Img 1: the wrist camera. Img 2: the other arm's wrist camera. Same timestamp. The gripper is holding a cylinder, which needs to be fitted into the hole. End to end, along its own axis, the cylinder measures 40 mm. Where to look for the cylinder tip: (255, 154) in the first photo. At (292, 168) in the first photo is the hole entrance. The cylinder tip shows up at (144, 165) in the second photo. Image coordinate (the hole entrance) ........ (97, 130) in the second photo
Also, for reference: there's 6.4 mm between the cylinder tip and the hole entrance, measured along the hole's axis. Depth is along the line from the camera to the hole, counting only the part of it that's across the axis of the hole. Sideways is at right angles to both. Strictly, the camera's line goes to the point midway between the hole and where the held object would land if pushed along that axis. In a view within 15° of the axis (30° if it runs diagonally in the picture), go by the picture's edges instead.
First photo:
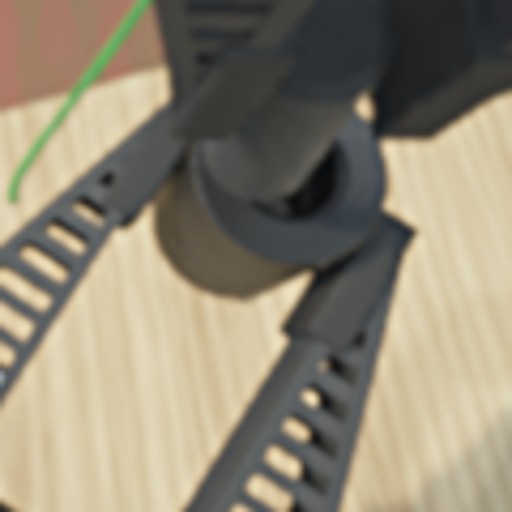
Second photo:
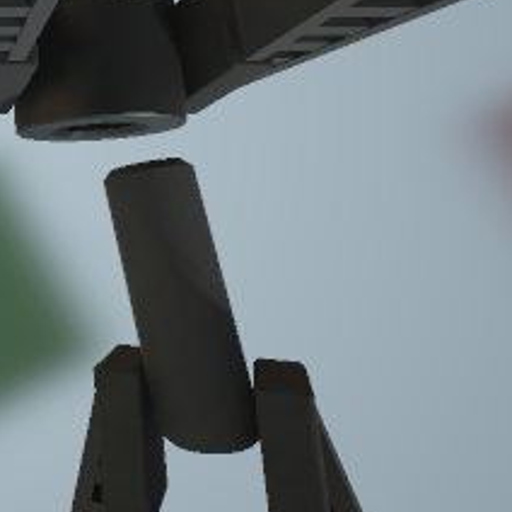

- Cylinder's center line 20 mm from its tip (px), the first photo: (282, 103)
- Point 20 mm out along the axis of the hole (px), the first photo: (347, 120)
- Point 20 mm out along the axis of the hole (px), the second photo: (107, 251)
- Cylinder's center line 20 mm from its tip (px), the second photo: (176, 293)
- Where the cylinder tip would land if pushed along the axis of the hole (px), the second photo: (141, 126)
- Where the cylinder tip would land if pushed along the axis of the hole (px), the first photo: (242, 167)
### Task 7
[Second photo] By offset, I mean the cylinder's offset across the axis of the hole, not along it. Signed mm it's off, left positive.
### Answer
-7 mm
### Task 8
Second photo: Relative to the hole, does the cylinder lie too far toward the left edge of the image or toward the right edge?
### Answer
It lies too far toward the right edge.
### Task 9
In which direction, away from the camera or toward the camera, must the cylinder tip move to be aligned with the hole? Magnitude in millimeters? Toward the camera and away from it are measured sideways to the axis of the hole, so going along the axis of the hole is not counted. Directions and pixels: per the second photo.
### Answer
1 mm away
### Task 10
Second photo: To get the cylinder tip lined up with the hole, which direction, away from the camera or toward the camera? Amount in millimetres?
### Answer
1 mm away
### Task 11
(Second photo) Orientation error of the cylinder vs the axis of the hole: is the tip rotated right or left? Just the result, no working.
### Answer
Left
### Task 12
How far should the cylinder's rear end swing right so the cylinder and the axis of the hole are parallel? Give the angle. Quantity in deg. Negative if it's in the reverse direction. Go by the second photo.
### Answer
-8
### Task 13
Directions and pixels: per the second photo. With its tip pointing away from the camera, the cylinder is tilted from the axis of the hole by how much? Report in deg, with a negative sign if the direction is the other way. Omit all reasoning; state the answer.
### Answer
+2
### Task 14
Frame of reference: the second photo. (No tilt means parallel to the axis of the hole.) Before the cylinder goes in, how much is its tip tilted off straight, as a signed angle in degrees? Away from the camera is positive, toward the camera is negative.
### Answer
+2°
